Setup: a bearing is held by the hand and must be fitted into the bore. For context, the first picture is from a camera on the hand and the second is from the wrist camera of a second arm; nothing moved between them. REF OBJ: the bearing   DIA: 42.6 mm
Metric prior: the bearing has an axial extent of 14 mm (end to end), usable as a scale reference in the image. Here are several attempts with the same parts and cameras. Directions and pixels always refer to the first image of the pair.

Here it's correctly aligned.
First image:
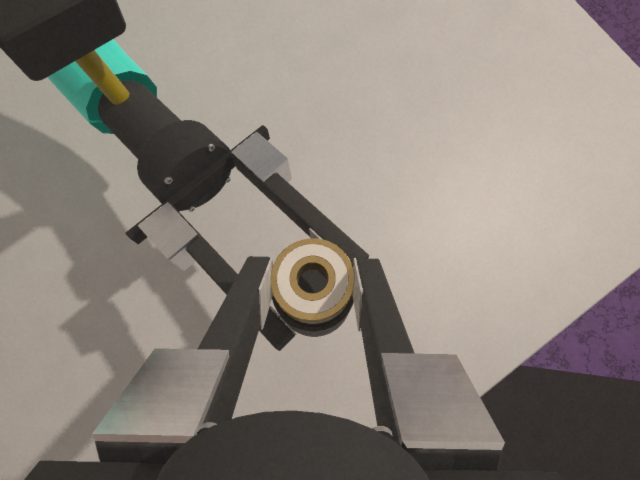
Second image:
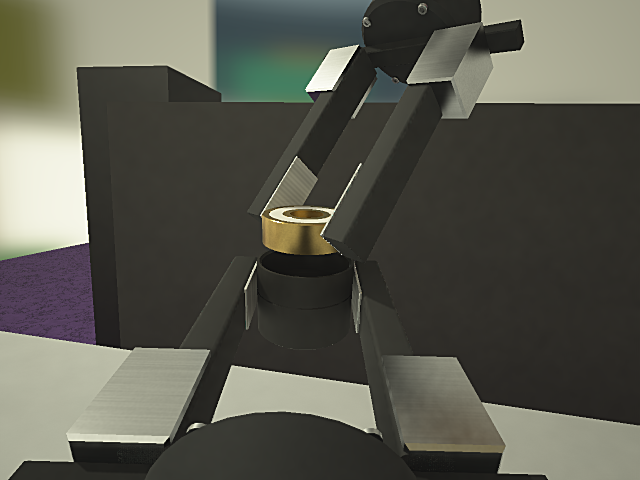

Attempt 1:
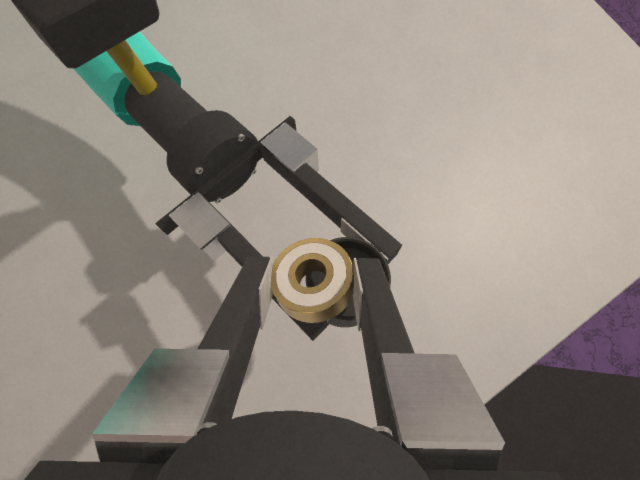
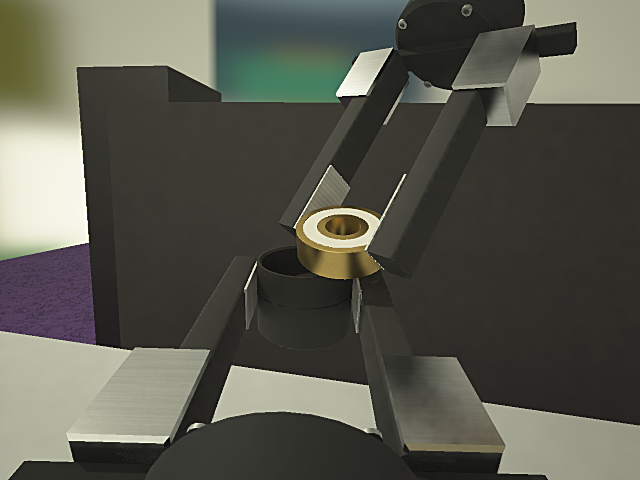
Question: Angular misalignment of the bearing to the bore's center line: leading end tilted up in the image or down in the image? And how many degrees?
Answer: down, 13.1 degrees
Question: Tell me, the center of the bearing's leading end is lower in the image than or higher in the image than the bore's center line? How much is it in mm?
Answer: lower, 6.2 mm
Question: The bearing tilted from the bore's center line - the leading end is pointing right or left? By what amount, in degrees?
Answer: right, 8.3 degrees
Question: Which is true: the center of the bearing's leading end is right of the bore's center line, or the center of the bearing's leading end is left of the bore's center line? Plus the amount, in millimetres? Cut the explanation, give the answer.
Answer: left, 18.5 mm
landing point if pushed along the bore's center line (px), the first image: (315, 287)

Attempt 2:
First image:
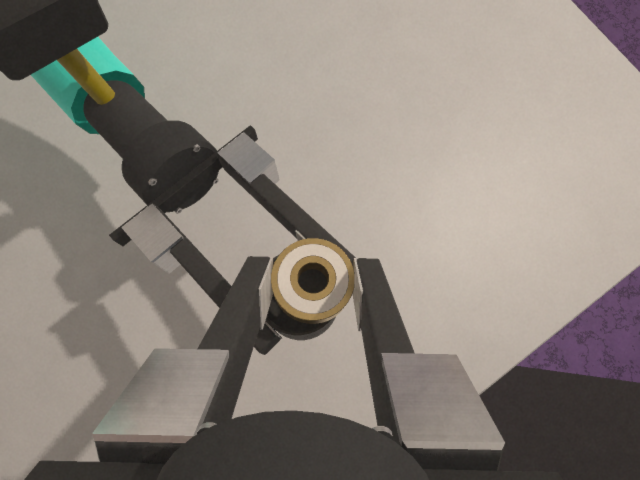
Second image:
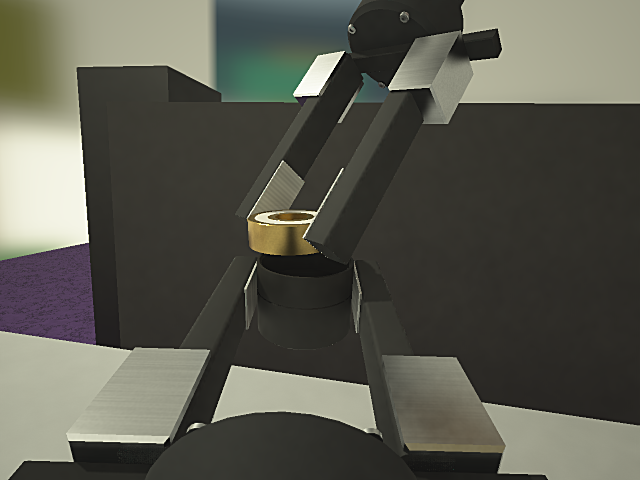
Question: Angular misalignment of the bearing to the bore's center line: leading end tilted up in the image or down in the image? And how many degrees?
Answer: 0.0 degrees
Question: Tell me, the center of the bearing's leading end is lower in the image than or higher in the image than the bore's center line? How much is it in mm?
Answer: higher, 2.3 mm
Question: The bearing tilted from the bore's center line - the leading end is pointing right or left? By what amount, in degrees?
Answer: left, 2.9 degrees
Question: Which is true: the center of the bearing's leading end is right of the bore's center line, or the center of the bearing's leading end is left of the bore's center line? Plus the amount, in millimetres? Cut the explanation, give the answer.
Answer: right, 7.9 mm
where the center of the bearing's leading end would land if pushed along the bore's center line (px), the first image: (312, 286)

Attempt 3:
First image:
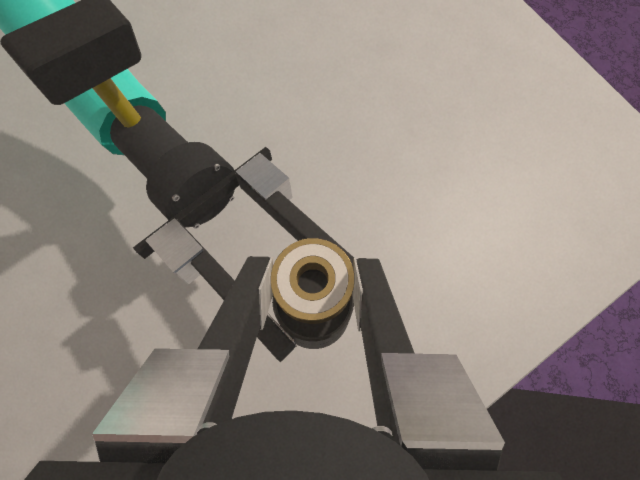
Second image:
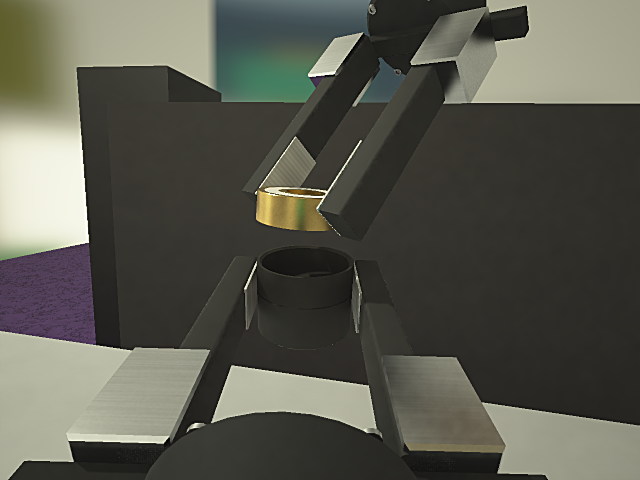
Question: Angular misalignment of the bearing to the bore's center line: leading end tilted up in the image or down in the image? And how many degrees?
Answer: up, 3.8 degrees
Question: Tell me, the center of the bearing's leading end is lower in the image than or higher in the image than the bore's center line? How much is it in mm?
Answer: higher, 3.4 mm
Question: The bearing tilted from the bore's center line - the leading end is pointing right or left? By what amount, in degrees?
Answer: right, 0.3 degrees
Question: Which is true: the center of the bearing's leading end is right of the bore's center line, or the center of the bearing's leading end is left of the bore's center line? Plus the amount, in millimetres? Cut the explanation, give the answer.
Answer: right, 0.2 mm
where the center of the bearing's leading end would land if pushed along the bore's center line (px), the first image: (313, 293)

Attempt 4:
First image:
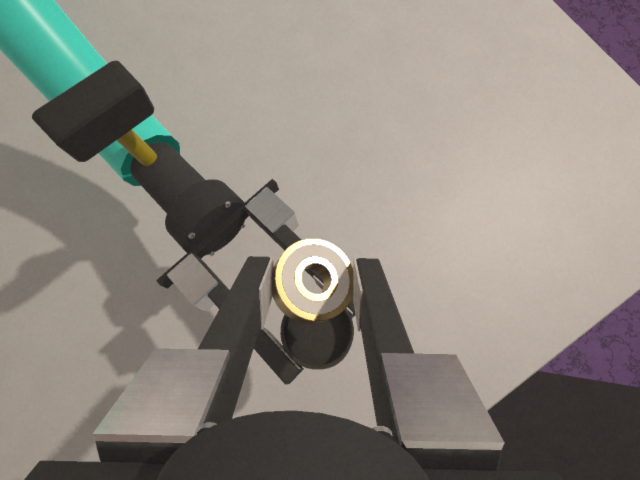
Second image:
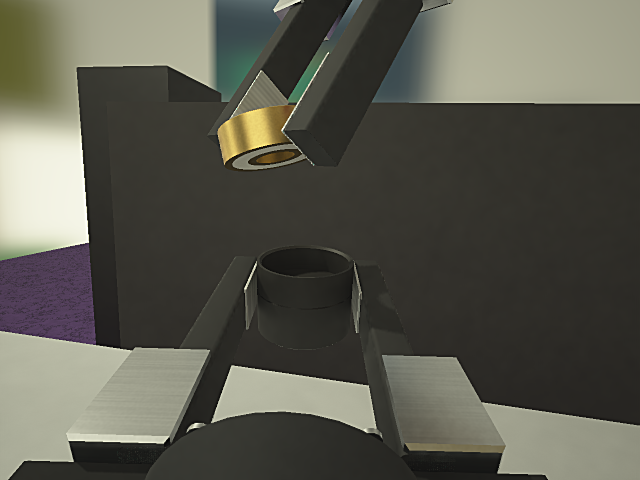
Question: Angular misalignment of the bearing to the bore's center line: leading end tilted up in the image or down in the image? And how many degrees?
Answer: up, 1.1 degrees
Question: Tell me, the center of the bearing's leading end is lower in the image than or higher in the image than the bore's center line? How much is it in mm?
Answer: higher, 19.7 mm
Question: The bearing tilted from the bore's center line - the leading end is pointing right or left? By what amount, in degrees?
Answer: left, 21.0 degrees
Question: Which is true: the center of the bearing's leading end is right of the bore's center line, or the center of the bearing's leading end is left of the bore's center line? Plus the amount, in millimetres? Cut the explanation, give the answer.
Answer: left, 0.9 mm
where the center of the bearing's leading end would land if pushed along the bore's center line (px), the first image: (315, 300)

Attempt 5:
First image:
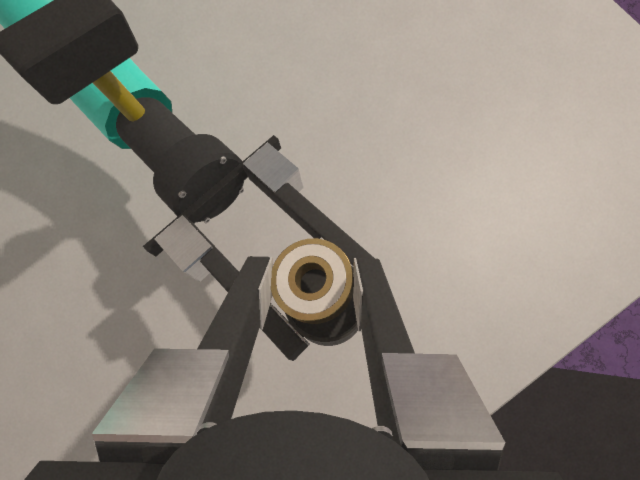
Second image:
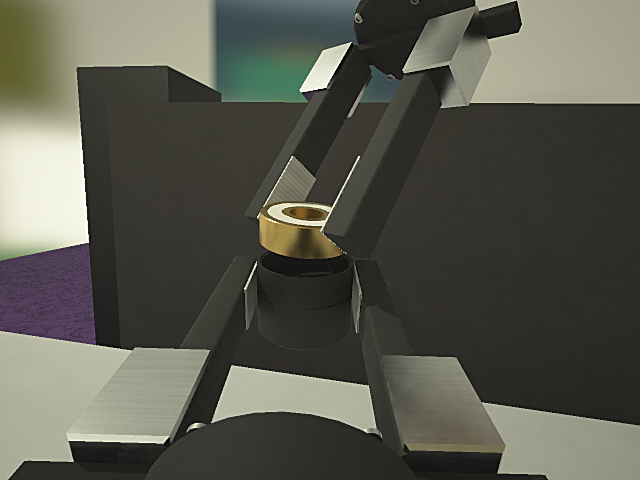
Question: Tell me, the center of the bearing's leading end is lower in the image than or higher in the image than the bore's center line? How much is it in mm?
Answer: higher, 5.4 mm
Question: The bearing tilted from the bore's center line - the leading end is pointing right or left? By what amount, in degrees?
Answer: right, 5.0 degrees
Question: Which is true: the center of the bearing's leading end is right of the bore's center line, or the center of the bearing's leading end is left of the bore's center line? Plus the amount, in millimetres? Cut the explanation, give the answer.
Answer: left, 4.8 mm
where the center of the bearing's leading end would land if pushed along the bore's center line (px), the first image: (316, 288)
